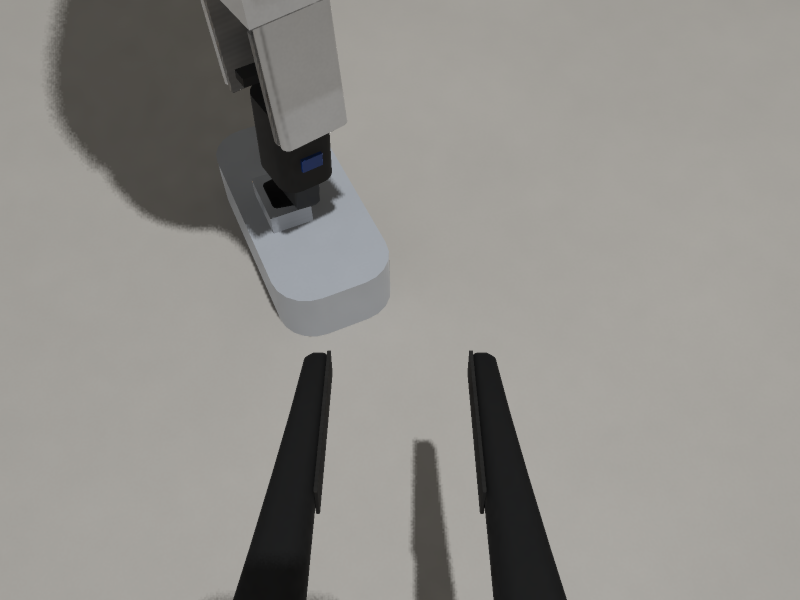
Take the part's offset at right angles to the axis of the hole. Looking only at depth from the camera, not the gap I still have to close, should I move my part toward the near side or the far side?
Toward the far side.
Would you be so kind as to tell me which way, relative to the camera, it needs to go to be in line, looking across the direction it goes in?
Away from the camera
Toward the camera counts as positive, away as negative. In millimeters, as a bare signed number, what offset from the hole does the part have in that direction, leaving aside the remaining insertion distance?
4
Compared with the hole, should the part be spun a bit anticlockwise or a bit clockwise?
clockwise
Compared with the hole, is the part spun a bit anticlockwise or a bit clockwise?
anticlockwise
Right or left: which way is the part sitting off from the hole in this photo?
right
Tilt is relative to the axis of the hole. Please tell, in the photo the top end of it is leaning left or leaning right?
right
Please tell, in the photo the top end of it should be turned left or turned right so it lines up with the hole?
left
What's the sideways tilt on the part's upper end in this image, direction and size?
Right, 3°
